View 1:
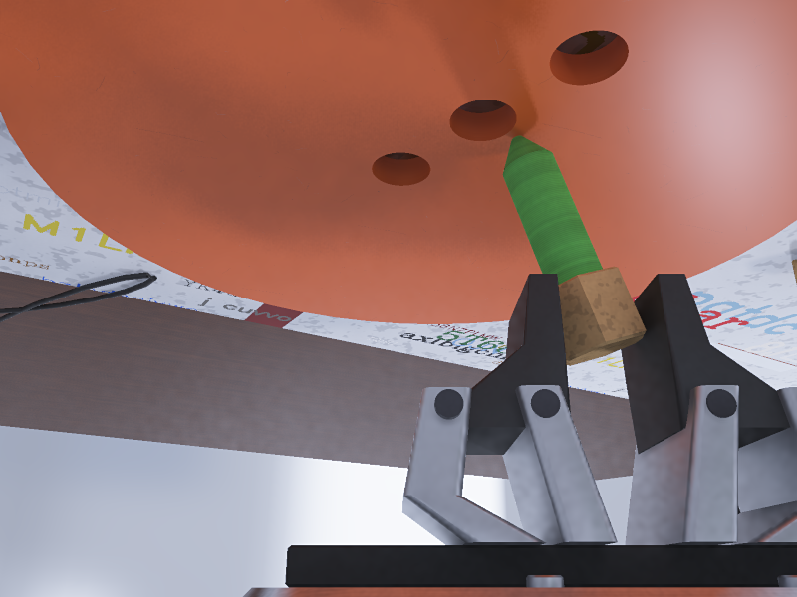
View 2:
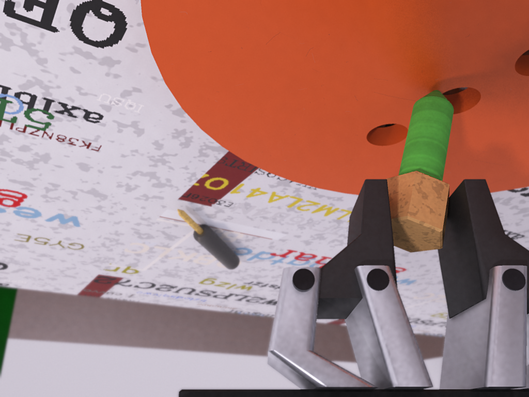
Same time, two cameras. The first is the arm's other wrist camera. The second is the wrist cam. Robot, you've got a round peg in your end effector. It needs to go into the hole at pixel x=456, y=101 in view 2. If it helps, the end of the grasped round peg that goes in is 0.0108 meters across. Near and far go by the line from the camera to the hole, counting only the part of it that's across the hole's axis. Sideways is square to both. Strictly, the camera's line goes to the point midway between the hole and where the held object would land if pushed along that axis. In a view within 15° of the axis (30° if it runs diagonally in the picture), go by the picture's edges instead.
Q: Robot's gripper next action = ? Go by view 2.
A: Tilt the round peg's back end 15° to the right and 12° further from the camera, pivoting on its tip. Shift the round peg 5 mm to the right and 8 mm further from the camera. Then push it straight in.
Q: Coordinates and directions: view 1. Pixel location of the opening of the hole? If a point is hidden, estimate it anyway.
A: (483, 121)
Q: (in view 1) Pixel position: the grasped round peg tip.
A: (516, 139)
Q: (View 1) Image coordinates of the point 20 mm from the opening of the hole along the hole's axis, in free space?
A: (486, 208)
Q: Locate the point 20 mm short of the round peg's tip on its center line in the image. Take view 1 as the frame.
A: (552, 223)
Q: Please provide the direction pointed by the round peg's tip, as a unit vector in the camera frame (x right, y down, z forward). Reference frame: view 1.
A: [-0.30, -0.91, 0.29]
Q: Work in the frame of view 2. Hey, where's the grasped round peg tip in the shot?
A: (436, 92)
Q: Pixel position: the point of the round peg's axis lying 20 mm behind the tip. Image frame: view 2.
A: (425, 148)
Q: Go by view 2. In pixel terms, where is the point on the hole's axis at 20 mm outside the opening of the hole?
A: (469, 161)
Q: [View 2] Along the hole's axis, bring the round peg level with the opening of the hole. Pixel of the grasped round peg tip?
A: (436, 91)
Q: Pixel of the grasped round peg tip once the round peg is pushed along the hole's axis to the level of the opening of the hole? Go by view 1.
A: (516, 136)
